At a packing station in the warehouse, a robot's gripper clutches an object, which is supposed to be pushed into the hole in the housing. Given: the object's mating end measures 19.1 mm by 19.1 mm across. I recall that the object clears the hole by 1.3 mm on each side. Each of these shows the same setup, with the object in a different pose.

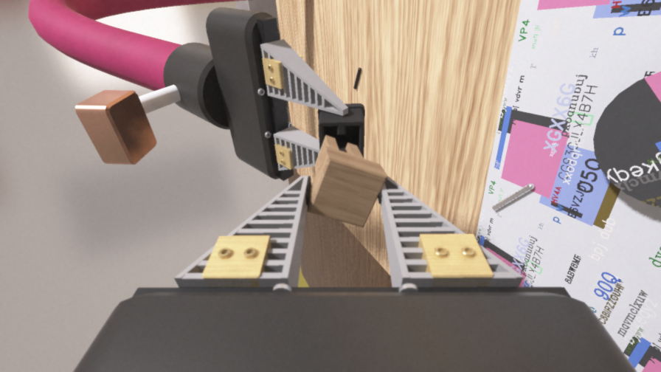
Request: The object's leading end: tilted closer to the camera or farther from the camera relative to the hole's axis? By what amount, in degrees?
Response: Farther, 12 degrees
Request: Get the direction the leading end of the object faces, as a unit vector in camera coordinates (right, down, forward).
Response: [-0.08, -0.41, 0.91]
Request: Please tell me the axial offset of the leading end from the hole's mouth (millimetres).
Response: 15.5 mm

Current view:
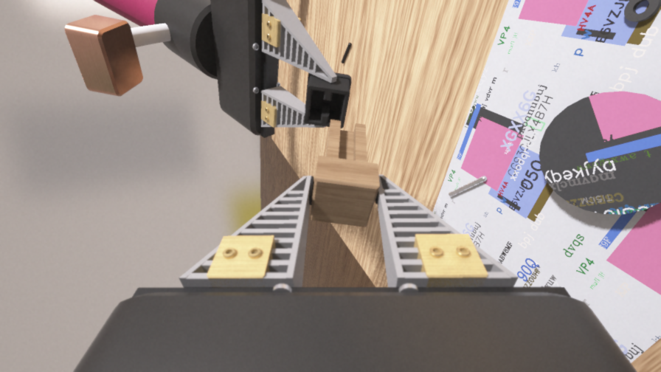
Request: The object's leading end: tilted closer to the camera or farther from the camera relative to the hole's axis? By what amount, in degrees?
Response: Closer, 3 degrees
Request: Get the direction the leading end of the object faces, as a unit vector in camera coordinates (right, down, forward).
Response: [0.06, -0.68, 0.73]
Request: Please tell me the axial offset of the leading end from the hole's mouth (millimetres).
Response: 43.1 mm

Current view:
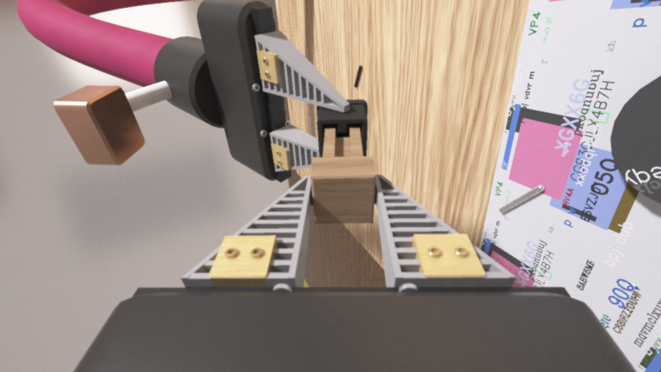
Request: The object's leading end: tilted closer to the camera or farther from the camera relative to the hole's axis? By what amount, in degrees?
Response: 0 degrees
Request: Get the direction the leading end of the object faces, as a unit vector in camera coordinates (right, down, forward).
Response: [0.03, -0.59, 0.81]
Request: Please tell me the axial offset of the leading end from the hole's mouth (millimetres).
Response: 1.8 mm

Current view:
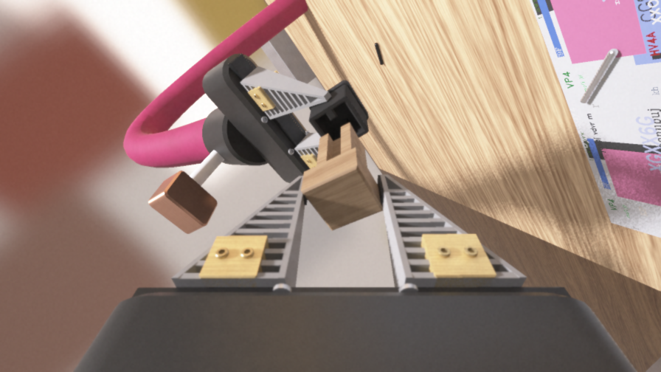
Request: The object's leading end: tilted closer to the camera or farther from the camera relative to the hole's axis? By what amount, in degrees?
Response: 0 degrees
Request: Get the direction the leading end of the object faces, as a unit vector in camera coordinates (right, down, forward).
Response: [0.03, -0.59, 0.81]
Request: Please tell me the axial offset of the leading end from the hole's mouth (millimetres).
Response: 20.3 mm
